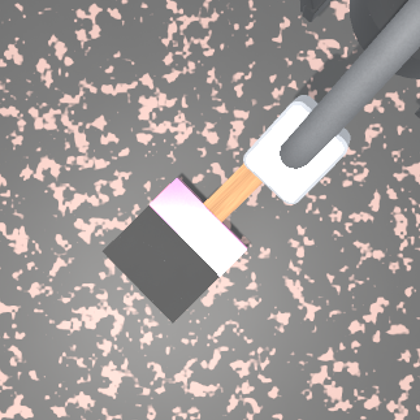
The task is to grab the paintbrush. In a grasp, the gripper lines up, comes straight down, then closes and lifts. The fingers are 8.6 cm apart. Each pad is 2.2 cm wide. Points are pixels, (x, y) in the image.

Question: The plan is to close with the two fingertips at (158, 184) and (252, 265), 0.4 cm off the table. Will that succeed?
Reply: Yes
